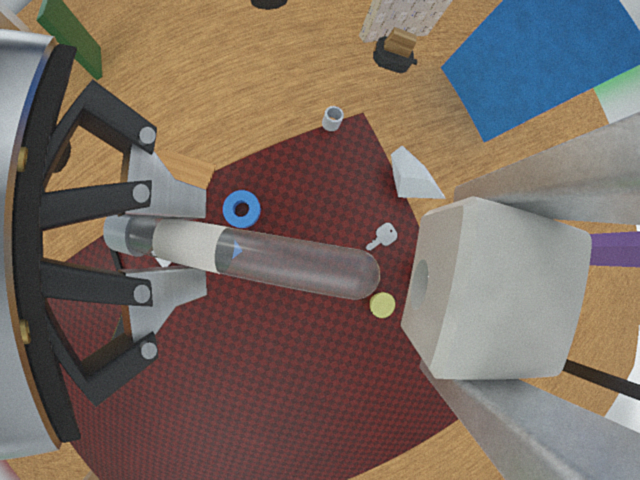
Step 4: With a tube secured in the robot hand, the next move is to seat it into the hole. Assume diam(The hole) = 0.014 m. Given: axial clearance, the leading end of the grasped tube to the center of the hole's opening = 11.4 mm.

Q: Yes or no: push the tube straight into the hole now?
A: Yes. It's lined up and straight, so slide it straight in.
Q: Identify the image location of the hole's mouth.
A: (418, 284)
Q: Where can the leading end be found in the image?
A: (379, 278)
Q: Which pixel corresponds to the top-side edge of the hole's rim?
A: (422, 259)
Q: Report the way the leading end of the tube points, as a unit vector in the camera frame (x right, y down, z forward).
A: [0.98, 0.17, -0.09]
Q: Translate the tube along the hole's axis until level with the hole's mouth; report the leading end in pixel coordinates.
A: (419, 284)
